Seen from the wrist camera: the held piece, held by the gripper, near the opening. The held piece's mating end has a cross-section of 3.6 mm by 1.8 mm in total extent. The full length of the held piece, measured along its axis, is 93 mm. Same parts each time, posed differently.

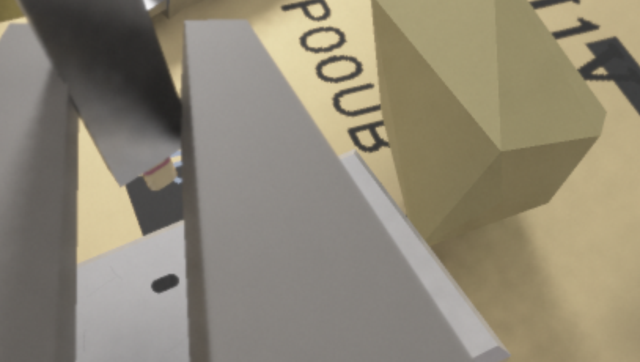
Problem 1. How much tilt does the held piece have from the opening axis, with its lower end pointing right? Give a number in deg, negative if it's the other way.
13

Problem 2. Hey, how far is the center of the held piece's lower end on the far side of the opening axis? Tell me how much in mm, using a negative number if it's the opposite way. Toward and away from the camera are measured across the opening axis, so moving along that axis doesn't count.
2

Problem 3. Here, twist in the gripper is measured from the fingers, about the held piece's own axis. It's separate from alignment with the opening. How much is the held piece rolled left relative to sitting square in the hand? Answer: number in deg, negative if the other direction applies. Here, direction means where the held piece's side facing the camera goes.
-29

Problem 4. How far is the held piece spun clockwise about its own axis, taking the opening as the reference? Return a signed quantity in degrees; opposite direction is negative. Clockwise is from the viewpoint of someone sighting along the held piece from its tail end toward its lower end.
-4

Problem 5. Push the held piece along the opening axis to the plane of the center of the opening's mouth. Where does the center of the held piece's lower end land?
(159, 266)

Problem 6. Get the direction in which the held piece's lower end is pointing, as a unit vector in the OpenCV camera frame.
[0.25, 0.48, 0.84]

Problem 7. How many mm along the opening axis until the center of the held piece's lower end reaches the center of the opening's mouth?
20 mm

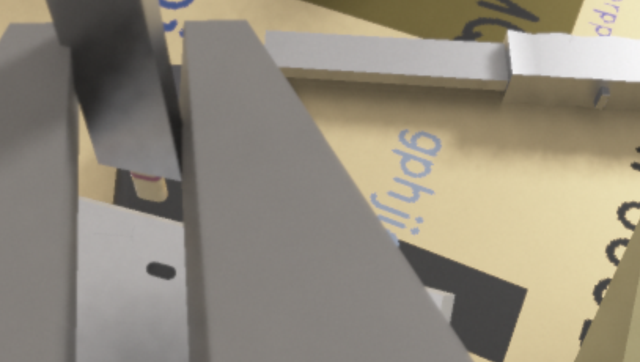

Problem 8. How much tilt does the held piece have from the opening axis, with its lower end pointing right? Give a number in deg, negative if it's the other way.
6

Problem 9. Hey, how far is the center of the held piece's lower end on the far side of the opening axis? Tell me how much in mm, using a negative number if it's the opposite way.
1

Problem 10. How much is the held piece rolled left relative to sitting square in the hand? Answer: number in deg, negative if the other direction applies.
22

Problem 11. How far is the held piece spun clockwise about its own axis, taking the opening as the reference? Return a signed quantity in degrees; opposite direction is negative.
1

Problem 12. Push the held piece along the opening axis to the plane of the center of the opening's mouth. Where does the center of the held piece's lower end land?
(157, 262)

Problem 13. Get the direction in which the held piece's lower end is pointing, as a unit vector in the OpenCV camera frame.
[0.18, 0.61, 0.78]

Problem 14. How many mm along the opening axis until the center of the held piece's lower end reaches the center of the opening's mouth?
15 mm

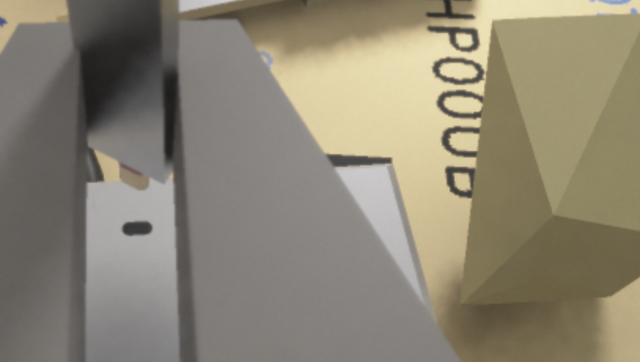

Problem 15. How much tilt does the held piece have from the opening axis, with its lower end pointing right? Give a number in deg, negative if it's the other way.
2

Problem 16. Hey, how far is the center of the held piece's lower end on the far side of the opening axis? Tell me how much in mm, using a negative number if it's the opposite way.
-1

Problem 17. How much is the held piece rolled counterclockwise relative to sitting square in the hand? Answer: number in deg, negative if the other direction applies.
-31

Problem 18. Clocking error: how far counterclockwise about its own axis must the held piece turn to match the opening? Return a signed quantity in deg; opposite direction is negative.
35

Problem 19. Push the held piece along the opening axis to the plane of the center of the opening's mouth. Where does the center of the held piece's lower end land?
(135, 236)

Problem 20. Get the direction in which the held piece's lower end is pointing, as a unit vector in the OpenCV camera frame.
[0.05, 0.48, 0.87]

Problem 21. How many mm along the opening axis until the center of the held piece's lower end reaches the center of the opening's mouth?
12 mm

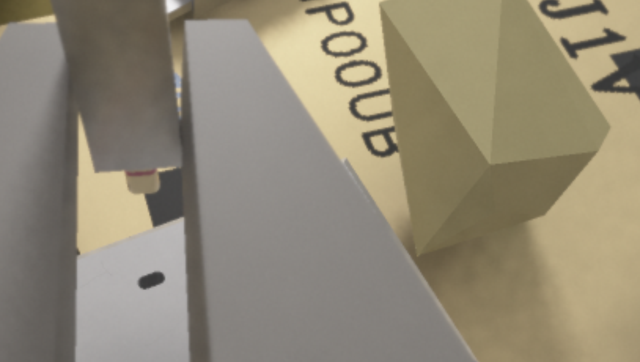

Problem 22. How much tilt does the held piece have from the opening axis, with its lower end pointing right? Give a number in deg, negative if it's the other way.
4

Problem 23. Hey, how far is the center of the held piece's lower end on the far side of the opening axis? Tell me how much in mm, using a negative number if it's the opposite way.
-2

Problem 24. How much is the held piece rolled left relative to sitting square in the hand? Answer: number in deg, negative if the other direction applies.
0

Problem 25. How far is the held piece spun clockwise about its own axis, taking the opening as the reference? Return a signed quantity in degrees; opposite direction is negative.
21

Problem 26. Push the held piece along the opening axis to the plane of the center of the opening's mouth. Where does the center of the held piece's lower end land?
(150, 291)

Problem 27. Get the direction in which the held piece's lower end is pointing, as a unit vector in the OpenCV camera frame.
[0.11, 0.54, 0.83]

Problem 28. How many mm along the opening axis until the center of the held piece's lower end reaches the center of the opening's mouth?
25 mm

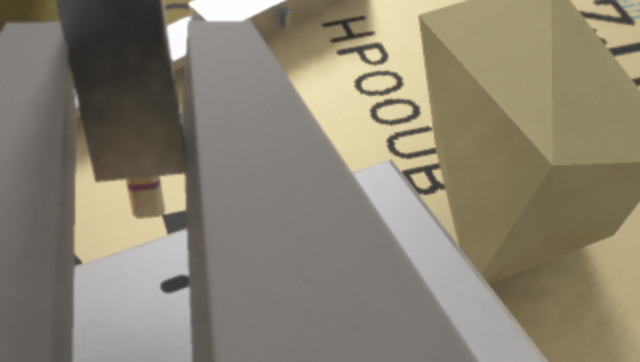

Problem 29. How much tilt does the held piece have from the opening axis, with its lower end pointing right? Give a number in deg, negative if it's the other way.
5

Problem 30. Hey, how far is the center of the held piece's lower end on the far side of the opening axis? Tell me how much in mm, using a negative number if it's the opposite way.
-1

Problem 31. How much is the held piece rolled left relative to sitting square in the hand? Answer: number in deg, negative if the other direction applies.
3

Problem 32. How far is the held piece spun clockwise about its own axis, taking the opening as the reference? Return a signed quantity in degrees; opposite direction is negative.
22

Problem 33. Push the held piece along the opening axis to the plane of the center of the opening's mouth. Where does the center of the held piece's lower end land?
(155, 293)

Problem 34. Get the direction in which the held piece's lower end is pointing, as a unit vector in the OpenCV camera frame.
[0.15, 0.79, 0.59]

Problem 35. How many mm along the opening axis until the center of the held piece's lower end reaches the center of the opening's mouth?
15 mm

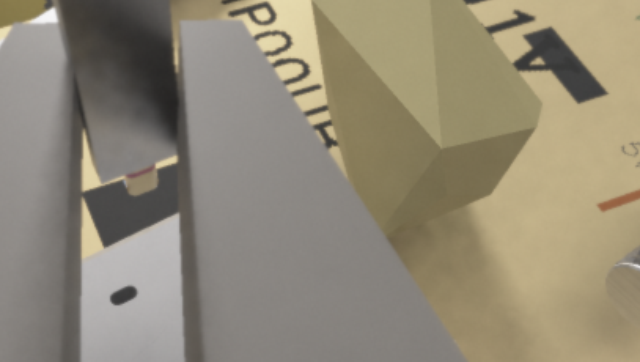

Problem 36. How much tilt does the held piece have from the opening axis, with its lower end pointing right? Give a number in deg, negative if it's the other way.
5

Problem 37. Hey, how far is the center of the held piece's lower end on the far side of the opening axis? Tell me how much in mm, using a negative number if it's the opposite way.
2

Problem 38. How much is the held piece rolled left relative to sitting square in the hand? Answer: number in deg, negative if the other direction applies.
-21

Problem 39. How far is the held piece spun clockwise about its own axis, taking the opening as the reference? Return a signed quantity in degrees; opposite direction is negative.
8

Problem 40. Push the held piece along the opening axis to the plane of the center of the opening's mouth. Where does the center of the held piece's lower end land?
(142, 284)

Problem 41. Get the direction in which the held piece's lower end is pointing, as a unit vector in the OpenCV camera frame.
[0.10, 0.53, 0.84]

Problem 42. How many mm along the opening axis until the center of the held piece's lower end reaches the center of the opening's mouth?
23 mm
